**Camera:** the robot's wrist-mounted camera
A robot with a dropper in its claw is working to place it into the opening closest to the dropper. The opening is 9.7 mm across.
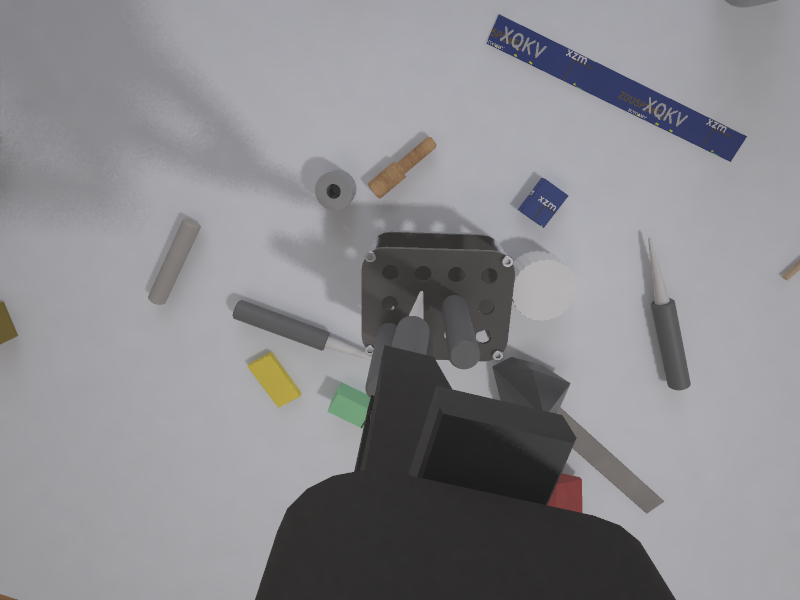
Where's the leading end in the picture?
[421, 292]

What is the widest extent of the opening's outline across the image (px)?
17 px

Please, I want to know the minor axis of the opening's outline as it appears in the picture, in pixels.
16 px

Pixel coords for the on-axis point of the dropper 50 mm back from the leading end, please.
[412, 332]

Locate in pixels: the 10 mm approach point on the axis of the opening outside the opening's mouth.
[423, 278]

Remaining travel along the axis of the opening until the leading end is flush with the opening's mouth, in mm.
23.7 mm

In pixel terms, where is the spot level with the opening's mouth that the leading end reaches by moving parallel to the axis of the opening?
[421, 279]

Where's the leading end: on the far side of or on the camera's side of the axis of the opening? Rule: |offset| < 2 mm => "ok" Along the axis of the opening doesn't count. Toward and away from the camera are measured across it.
Far side

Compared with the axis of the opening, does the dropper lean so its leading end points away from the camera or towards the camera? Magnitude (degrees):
Towards, 3°

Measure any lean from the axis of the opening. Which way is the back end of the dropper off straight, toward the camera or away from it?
Away from the camera, by 3°.

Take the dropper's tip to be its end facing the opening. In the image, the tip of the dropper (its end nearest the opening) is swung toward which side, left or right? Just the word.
right

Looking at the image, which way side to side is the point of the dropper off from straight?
Right

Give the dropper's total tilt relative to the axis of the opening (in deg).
6°
